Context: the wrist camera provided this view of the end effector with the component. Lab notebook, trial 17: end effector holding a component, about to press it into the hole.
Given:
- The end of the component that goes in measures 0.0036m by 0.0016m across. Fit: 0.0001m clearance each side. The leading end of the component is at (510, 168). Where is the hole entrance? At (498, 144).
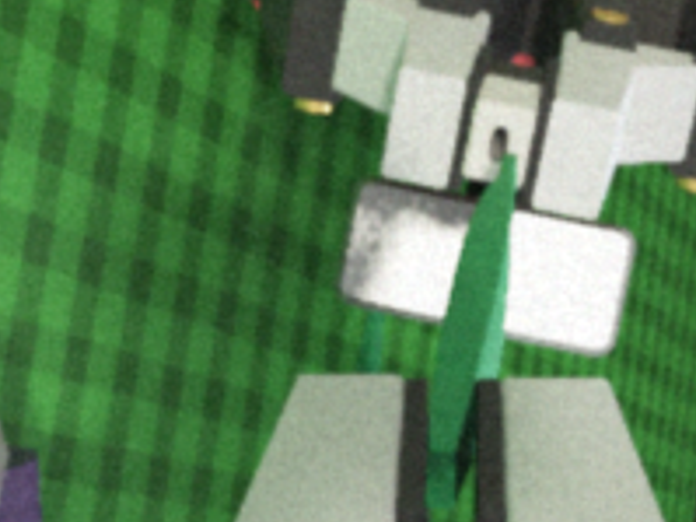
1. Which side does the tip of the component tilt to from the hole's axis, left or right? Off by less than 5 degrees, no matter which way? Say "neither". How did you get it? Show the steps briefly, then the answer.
Tip at (510, 168)
50 mm back along its center line: (478, 308)
If it were straight, that would be at (474, 327)
The difference has a component of 4.2 px right
At about 12.72 px/mm, that's 4.2 / 12.72 = 0.3 mm
Its tail end leans asin(0.3 / 50) = 0° that way
Answer: neither
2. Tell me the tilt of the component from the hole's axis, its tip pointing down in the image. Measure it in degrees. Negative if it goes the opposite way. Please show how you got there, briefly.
Tip at (510, 168)
50 mm back along its center line: (478, 308)
If it were straight, that would be at (474, 327)
The difference has a component of 18.9 px up in the image
At about 12.1 px/mm, that's 18.9 / 12.1 = 1.6 mm
Its tail end leans asin(1.6 / 50) = 2° that way, so its tip points down in the image
Answer: 2
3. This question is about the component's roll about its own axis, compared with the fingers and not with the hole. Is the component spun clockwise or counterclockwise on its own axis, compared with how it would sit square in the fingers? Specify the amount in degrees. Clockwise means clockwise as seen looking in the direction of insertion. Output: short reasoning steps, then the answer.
Across its tip, its midline runs from (502, 168) to (518, 169)
Square in the fingers, that would run from (502, 168) to (518, 169)
So it's rolled about 0°
Answer: 0 degrees
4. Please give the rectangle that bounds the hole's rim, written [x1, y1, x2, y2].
[487, 126, 509, 162]
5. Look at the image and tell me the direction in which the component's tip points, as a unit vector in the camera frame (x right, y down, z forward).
[0.08, -0.30, 0.95]
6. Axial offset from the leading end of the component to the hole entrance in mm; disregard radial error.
Unclear from nearly end-on: probably 4 to 26 mm. A look from the side would settle it.
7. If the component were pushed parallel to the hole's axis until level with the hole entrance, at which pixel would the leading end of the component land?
(514, 149)
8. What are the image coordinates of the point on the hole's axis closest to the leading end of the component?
(493, 164)
